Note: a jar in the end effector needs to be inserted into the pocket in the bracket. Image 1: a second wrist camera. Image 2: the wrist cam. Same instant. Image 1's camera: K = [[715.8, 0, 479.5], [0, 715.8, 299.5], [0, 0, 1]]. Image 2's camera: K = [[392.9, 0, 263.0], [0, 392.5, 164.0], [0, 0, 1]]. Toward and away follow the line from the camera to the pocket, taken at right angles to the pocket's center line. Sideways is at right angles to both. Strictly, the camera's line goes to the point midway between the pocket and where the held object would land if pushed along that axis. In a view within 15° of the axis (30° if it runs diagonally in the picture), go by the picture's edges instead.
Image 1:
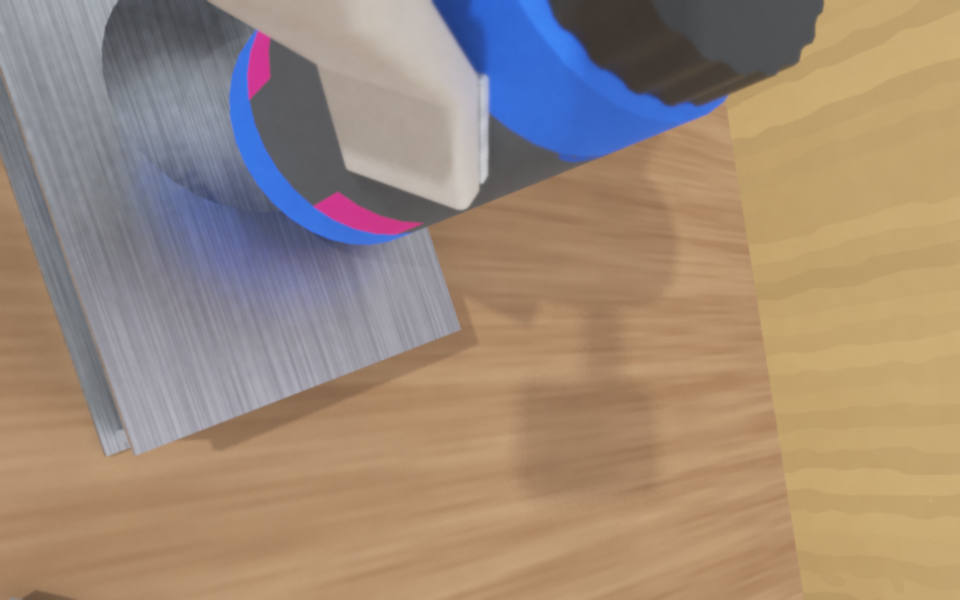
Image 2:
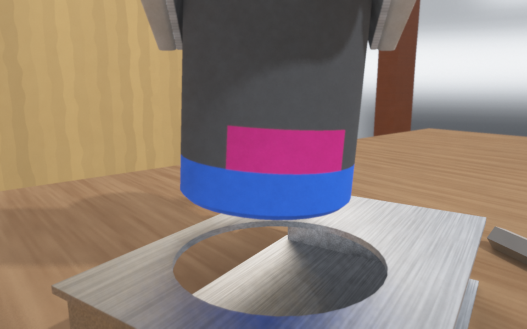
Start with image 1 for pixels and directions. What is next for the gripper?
Swing the jar's top 3° away from the viewer, pivoting on its bottom. Shift the jar 24.1 mm toward the top of the picture and 5.8 mm toward the viewer. Then slide it straight in.
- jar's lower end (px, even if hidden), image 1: [348, 128]
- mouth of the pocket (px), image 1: [244, 86]
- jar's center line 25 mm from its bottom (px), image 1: [396, 92]
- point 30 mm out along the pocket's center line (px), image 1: [293, 32]
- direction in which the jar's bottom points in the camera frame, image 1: [-0.59, 0.13, 0.80]
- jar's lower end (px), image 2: [265, 193]
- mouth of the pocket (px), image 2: [279, 256]
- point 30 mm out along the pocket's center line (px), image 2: [279, 163]
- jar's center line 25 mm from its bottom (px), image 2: [269, 126]
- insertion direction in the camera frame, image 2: [0.00, 0.98, 0.20]
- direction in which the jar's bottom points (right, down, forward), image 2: [-0.06, 0.98, 0.20]
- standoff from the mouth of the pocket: 13.7 mm
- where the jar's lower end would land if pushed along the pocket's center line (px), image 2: [265, 228]
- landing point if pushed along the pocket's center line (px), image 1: [324, 146]
